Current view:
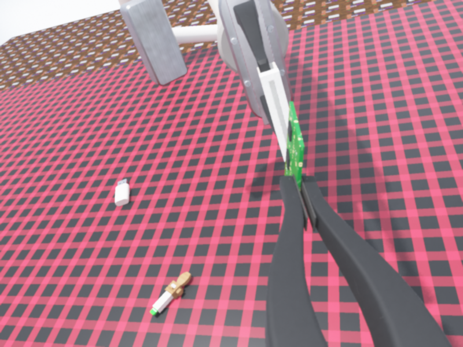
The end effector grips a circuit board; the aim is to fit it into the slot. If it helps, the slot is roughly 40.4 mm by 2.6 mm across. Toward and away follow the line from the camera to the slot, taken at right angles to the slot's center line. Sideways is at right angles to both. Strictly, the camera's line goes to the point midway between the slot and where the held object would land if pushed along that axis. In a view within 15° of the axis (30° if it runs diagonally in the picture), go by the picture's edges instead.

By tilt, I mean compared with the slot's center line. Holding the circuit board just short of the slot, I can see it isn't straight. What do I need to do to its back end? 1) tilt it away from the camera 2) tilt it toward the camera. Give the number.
2
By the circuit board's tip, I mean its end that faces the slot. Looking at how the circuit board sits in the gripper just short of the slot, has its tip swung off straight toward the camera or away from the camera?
Its tip has swung 3° toward the camera.
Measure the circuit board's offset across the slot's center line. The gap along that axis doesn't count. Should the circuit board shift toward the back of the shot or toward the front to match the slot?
Toward the front
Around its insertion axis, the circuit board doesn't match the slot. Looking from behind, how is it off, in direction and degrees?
Clockwise by 17°
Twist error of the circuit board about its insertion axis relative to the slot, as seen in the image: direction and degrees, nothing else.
clockwise 17°
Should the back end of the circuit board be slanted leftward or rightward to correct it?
It should be slanted rightward.
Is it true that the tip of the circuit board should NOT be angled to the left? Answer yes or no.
no
